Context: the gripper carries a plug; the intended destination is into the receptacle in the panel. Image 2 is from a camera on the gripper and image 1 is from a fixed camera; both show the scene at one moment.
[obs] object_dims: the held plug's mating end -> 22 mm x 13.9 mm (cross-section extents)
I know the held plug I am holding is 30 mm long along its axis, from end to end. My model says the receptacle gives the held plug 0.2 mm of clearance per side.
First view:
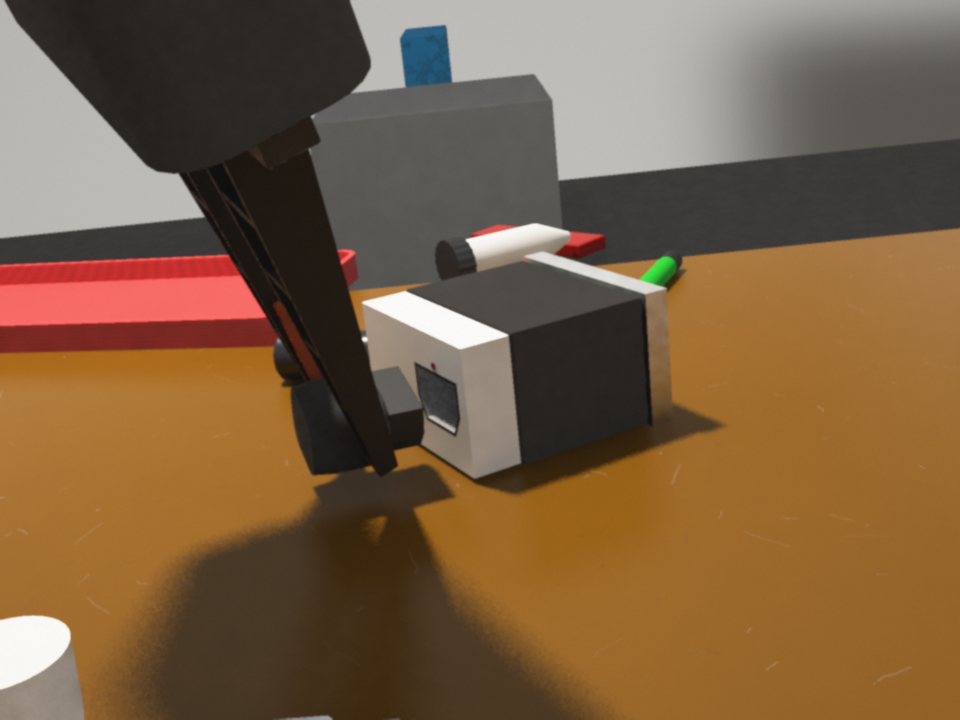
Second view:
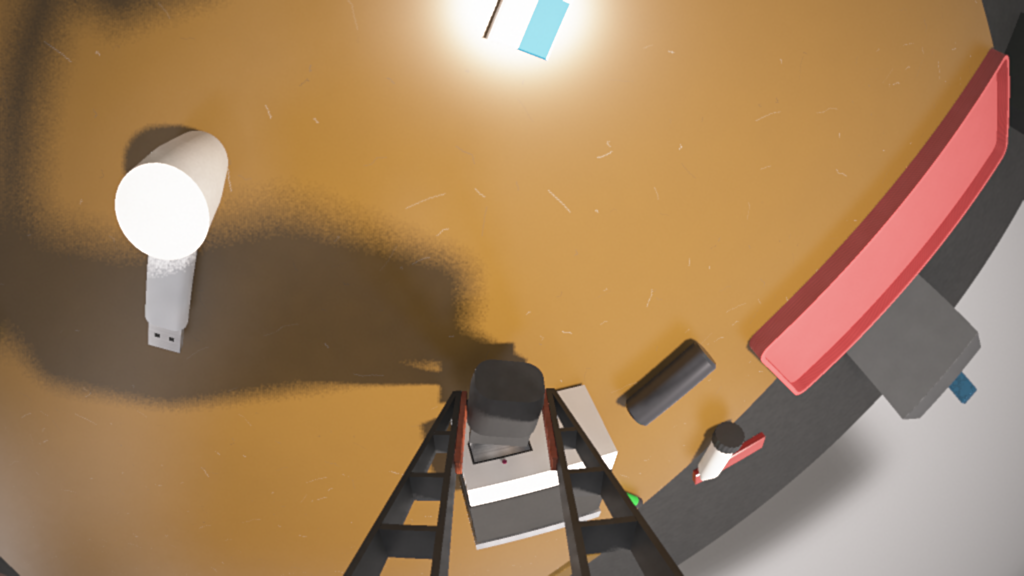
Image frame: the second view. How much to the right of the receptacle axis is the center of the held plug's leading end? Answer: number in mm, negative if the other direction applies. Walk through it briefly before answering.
Leading end at [497, 430], receptacle at [498, 441]
Gap along the axis ≈ 8.0 mm
Pushed straight in, it lands at [498, 441]
Its miss has a component of 0.1 px to the right
Scale that way ≈ 2.51 px/mm
Offset = 0.1 / 2.51 = 0.0 mm
=> 0.0
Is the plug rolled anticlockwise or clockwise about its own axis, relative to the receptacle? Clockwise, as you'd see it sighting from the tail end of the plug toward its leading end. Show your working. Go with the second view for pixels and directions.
Across its leading end, its midline runs from [469, 428] to [525, 432]
Matched to the receptacle, that would run from [469, 433] to [524, 426]
So it's rolled about 14° clockwise
=> Clockwise
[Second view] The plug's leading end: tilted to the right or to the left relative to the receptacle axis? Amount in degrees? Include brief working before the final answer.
Leading end at [497, 430]
30 mm back along its center line: [510, 380]
If it were straight, that would be at [495, 381]
The difference has a component of 15.2 px to the right
At about 2.96 px/mm, that's 15.2 / 2.96 = 5.1 mm
Its tail end leans asin(5.1 / 30) = 10° that way, so its leading end points to the left
=> Left, 10 degrees
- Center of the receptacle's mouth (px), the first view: [437, 400]
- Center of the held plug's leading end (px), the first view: [411, 407]
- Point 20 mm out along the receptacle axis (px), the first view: [371, 420]
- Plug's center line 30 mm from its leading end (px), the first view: [301, 431]
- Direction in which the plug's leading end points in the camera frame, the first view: [0.94, -0.19, 0.30]
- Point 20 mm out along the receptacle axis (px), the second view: [496, 412]
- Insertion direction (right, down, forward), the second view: [0.01, 0.77, 0.63]
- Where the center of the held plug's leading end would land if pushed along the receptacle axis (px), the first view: [437, 400]
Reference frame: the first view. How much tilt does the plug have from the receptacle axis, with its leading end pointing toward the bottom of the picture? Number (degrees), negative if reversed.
+4
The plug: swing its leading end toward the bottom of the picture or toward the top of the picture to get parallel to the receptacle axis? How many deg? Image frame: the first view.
Up, 4 degrees
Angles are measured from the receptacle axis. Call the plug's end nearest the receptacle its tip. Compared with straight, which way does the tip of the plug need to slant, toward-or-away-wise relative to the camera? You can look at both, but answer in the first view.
Away from the camera
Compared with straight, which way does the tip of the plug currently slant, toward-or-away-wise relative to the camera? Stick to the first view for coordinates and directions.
Toward the camera
